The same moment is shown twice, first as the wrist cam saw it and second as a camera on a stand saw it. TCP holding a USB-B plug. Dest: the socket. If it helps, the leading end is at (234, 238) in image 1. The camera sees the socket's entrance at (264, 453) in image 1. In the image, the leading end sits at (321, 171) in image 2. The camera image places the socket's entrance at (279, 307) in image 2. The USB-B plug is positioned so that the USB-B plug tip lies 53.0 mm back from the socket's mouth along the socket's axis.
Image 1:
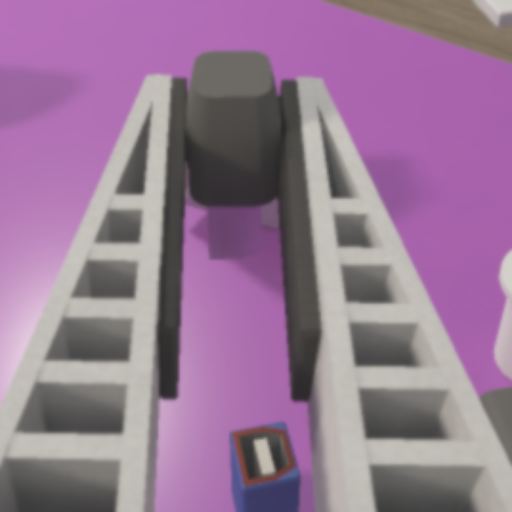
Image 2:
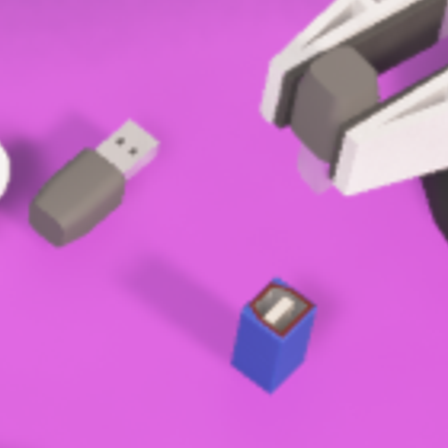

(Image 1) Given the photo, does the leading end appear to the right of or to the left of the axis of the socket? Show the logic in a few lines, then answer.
Leading end at (234, 238), socket at (264, 453)
Gap along the axis ≈ 53.0 mm
Pushed straight in, it lands at (240, 445)
Its miss has a component of 24.1 px left
Scale that way ≈ 5.64 px/mm
Offset = 24.1 / 5.64 = 4.3 mm
So: Left

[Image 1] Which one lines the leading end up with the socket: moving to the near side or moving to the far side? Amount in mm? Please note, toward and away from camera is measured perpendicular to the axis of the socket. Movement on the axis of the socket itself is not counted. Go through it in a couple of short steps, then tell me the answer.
Image 1: leading end at (234, 238), socket at (264, 453)
Image 2: leading end at (321, 171), socket at (279, 307)
Let g be the gap along the axis, d the offset away from image 1's camera, and s the offset to the right in image 1
s ≈ -4.3 mm
In image 1 it looks 28.1 mm out along the axis: 0.51 g + 0.86 d + 0.02 s = 28.1
In image 2 it looks 25.5 mm out along the axis: 0.54 g - 0.63 d + 0.55 s = 25.5
Solving: g = 53.1 mm, d = 1.3 mm
So: 1.3 mm to the near side

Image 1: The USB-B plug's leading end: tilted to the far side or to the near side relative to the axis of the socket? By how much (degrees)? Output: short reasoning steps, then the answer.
If it were straight, the USB-B plug would be seen about 43° from end-on
It's seen about 42° from end-on
Its rear end leans 43 - 42 = 1° to the near side, so its leading end points to the far side
So: 1° to the far side

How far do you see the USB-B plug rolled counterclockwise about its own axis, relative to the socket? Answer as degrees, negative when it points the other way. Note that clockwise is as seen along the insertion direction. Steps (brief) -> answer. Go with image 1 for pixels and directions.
Across its leading end, its midline runs from (209, 239) to (260, 238)
Matched to the socket, that would run from (209, 242) to (259, 234)
So it's rolled about 11° clockwise
So: -11
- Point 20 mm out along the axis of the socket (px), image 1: (264, 385)
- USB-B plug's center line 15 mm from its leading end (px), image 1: (233, 161)
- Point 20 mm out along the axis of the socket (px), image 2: (291, 251)
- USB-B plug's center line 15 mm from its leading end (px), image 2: (332, 122)
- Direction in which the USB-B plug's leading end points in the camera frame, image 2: [0.00, 0.60, 0.80]
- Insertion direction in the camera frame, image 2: [0.00, 0.59, 0.81]
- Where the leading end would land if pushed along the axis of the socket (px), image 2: (287, 327)
